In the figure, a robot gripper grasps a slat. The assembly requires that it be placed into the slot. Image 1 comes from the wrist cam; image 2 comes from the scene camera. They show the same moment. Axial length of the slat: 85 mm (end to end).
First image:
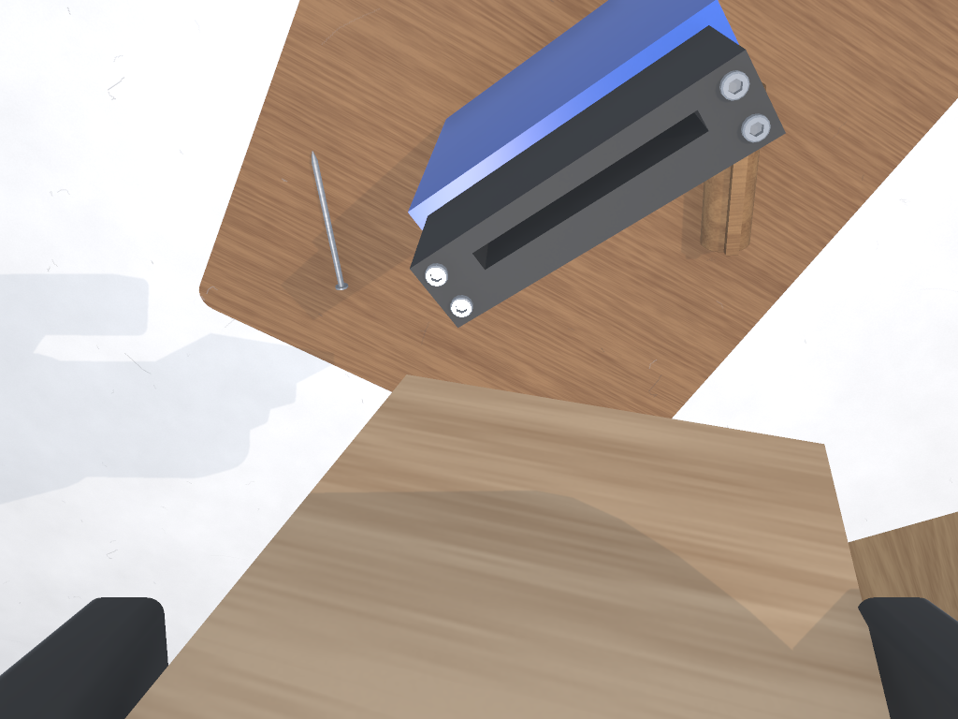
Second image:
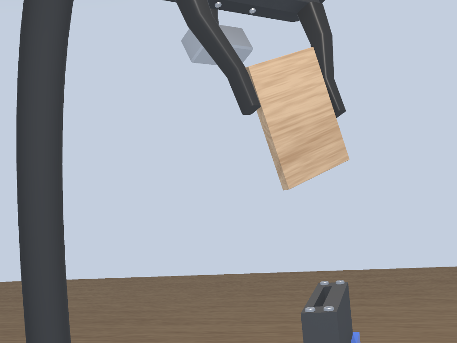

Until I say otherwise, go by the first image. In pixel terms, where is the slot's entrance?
(583, 195)
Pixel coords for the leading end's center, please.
(598, 421)
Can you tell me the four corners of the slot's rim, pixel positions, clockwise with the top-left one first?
(472, 253), (697, 109), (708, 131), (484, 270)
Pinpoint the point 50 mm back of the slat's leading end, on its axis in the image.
(528, 674)
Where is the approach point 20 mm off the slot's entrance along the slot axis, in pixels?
(588, 225)
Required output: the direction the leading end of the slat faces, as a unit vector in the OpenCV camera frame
[0.29, -0.44, 0.85]
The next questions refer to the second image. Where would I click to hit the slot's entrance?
(323, 295)
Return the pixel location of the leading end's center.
(317, 174)
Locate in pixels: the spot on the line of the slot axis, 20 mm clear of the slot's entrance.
(320, 267)
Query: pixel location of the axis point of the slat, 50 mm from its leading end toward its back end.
(295, 105)
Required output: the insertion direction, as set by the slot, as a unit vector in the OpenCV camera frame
[0.10, 1.00, 0.02]
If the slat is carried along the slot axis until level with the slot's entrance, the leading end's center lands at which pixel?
(329, 297)
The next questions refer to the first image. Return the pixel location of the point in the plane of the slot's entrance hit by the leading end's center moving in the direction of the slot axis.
(573, 222)
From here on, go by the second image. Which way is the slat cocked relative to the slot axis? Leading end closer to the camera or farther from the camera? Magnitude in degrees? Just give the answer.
farther, 6°
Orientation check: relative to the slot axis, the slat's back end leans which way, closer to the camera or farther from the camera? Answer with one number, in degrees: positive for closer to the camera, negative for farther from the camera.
6
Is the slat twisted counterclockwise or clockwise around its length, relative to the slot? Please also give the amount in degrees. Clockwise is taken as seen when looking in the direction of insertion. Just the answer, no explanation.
clockwise, 36°
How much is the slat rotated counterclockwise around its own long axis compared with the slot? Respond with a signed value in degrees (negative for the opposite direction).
-36
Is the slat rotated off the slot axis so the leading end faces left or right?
right
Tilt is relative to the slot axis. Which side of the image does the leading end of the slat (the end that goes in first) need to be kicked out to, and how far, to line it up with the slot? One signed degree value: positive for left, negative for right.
13°
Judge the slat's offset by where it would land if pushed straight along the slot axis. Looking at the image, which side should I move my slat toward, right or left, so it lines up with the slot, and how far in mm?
Left, 4.1 mm
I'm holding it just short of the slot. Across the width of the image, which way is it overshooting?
To the right.
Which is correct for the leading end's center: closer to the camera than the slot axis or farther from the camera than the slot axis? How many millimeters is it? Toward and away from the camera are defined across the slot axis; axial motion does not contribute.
closer, 6.6 mm
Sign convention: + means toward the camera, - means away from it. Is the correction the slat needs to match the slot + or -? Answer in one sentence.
The correction is -.
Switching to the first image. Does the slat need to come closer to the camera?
Yes.
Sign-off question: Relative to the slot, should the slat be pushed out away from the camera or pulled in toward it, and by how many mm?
In toward the camera, 6.8 mm
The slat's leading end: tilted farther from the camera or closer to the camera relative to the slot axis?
farther
